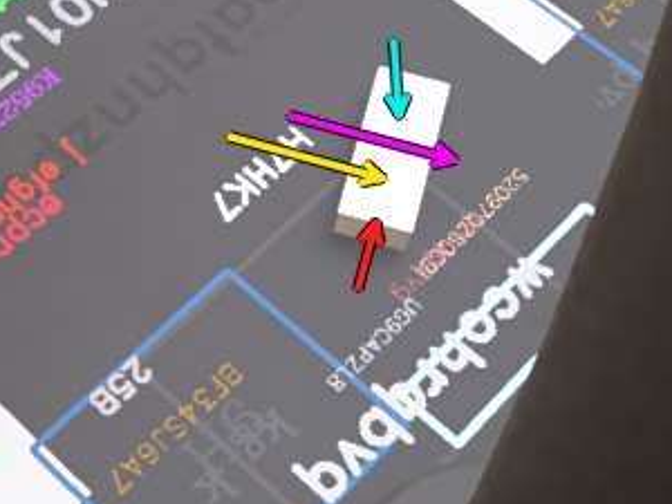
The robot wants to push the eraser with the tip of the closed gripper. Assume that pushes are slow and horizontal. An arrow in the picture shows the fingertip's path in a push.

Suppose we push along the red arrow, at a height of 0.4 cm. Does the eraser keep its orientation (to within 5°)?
Yes.
